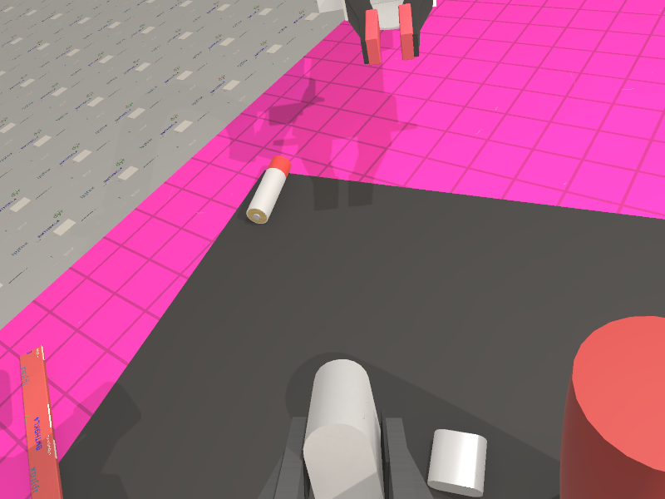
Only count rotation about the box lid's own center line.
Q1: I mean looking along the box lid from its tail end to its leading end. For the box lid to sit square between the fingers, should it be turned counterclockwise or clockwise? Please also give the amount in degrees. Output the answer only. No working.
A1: 12° clockwise

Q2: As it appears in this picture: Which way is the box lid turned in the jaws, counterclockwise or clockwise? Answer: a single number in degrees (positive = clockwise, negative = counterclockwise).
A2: -12

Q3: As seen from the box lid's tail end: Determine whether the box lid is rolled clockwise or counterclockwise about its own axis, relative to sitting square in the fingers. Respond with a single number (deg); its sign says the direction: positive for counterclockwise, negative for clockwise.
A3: 12
